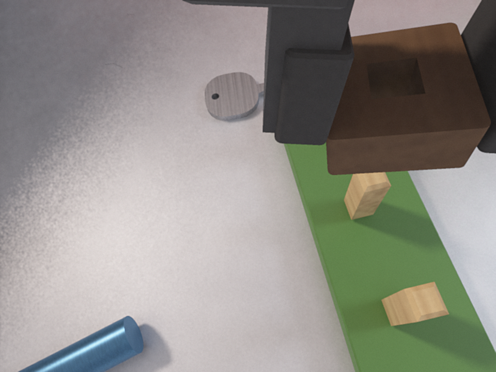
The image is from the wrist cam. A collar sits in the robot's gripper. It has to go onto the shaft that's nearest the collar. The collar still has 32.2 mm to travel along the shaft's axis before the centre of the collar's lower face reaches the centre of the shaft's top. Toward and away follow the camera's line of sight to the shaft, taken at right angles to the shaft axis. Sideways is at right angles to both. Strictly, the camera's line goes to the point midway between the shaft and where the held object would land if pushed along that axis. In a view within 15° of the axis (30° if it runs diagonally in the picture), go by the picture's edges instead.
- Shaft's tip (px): x=373, y=175
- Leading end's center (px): x=385, y=121
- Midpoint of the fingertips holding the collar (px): x=389, y=100
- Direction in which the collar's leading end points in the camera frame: [0.22, 0.47, 0.85]
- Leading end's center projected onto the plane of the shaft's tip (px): x=360, y=182
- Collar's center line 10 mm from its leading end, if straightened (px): x=398, y=91
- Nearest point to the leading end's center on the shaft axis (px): x=404, y=111

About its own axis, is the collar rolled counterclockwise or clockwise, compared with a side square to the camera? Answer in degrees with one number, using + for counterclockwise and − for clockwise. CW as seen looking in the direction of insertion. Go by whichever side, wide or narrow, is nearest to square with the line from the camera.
15

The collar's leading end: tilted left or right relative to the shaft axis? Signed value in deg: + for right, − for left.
7

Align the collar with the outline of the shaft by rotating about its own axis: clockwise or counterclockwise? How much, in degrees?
15° counterclockwise

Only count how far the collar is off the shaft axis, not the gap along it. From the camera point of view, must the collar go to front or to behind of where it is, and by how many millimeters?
To behind, 4.0 mm

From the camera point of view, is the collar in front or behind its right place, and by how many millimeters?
In front, 4.0 mm
